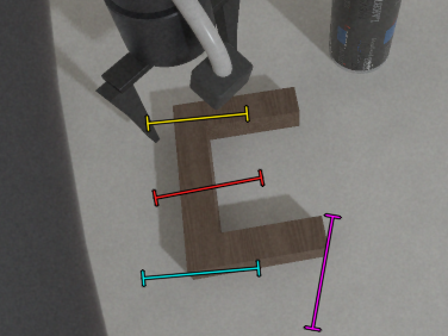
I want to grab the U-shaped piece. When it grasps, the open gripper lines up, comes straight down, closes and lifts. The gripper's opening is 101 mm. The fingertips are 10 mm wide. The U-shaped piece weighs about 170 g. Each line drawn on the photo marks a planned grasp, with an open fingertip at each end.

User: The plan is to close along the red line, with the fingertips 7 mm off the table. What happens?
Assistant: It's held firmly, and lifts cleanly.
